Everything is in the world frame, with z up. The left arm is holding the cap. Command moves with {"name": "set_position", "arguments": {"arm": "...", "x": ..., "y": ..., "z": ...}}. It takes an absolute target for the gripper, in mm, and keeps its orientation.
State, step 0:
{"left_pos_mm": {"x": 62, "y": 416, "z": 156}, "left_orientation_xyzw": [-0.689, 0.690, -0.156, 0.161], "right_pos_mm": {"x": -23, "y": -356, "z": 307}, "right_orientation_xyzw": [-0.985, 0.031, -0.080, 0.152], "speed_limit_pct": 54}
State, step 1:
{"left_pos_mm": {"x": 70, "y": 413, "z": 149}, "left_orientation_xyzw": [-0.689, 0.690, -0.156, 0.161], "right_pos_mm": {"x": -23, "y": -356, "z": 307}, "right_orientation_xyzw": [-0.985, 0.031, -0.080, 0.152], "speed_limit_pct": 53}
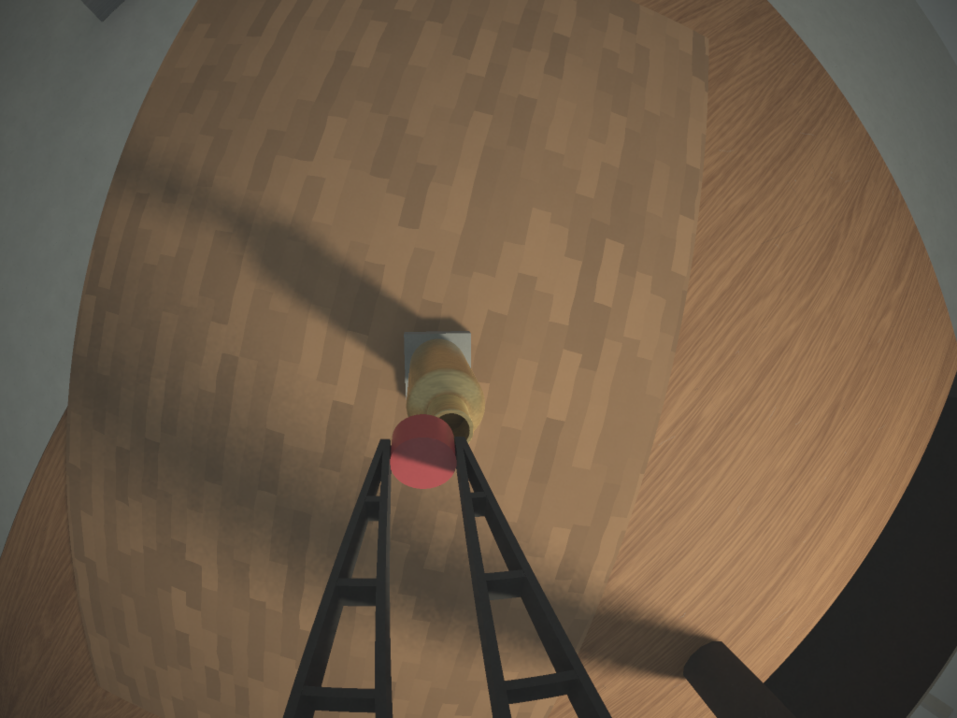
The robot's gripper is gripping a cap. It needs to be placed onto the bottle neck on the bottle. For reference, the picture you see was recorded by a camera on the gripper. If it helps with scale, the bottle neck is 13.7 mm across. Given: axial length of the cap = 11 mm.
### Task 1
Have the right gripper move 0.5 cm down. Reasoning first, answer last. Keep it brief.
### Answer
Now at {"x": -23, "y": -356, "z": 307}
Move by {"x": 0, "y": 0, "z": -5}
x: -23 + 0 = -23
y: -356 + 0 = -356
z: 307 - 5 = 302
=> {"name": "set_position", "arguments": {"arm": "right", "x": -23, "y": -356, "z": 302}}
